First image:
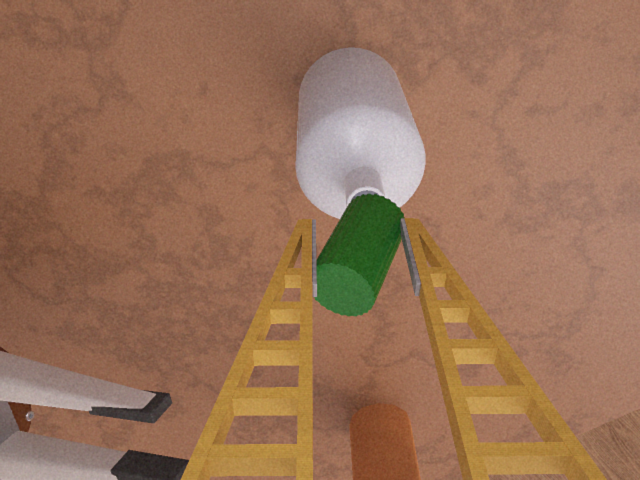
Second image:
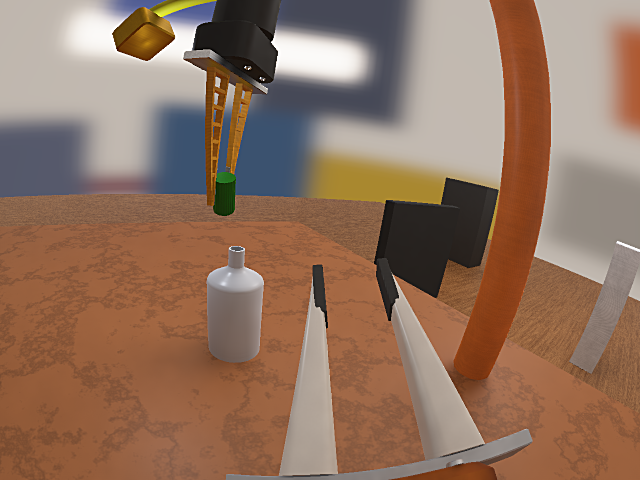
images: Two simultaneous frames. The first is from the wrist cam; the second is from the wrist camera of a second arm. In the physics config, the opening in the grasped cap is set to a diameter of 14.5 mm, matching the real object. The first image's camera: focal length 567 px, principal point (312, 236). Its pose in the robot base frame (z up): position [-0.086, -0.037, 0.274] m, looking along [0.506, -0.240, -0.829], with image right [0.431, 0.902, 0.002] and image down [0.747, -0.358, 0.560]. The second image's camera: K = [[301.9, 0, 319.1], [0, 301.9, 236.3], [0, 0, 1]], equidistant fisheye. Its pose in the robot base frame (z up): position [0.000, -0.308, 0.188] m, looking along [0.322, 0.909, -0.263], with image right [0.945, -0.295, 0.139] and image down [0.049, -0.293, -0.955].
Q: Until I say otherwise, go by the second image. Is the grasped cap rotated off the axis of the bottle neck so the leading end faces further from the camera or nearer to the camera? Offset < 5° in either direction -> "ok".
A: further

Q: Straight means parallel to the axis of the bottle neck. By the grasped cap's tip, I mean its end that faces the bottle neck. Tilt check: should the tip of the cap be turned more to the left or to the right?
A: left

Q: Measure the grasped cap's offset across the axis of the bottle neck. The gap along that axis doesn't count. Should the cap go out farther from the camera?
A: No

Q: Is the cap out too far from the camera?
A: Yes

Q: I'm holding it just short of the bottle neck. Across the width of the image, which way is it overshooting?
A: To the left.

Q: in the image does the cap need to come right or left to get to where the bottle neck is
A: right
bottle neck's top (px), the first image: (366, 204)
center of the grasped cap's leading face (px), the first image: (375, 219)
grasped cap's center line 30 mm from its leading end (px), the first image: (341, 289)
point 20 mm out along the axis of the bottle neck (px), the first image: (371, 236)
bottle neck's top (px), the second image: (236, 248)
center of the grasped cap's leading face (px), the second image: (224, 209)
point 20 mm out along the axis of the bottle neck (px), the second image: (238, 225)
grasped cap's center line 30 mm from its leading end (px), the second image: (224, 178)
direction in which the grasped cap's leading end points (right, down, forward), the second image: [-0.19, 0.77, 0.61]
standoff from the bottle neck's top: 31.9 mm
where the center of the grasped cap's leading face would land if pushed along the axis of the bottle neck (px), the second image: (222, 245)
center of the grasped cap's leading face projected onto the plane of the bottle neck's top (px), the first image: (366, 168)
